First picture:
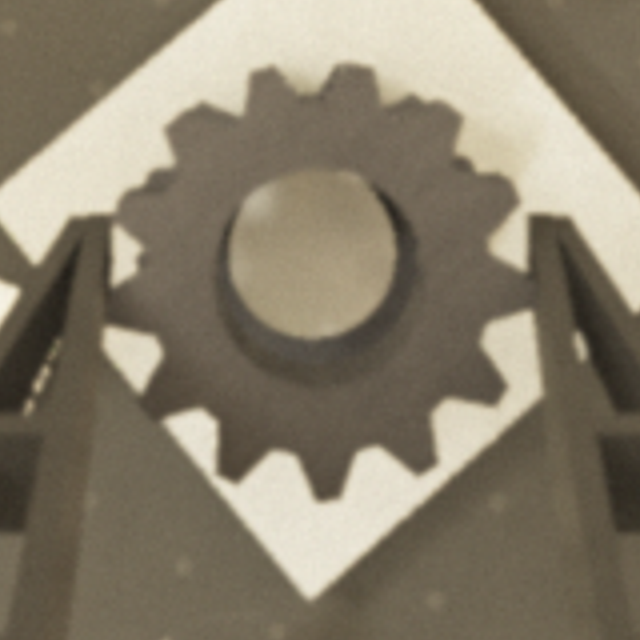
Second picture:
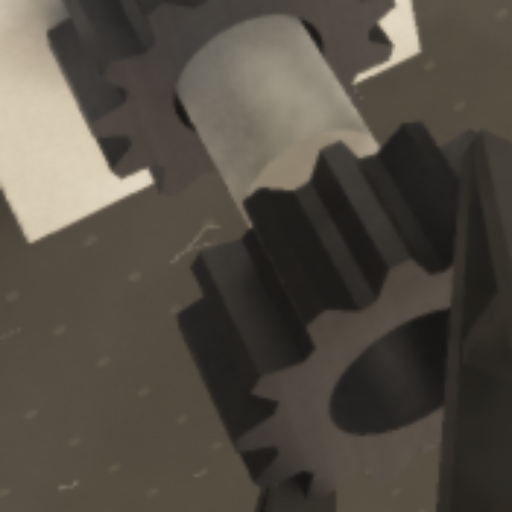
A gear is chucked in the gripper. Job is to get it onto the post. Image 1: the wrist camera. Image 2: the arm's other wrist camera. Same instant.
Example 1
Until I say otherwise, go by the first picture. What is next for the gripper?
It's lined up and straight, so slide it straight on.
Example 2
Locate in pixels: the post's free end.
(312, 252)
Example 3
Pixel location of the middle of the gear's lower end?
(317, 262)
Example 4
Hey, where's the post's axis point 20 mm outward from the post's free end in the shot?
(312, 274)
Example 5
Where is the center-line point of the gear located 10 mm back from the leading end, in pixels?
(319, 274)
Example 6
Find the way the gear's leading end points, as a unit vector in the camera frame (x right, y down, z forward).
[-0.01, 0.13, 0.99]
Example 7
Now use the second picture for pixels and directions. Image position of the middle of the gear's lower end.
(348, 254)
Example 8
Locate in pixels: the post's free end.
(313, 185)
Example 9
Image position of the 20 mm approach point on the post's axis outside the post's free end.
(418, 365)
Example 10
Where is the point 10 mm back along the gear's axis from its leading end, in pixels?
(400, 347)
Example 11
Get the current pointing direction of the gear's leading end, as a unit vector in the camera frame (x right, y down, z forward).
[-0.45, -0.58, 0.68]
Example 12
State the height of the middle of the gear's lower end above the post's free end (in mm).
7.8 mm
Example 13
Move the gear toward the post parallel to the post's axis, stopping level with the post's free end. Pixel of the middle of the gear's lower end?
(310, 188)
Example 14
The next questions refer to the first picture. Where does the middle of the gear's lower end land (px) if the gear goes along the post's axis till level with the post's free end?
(317, 254)
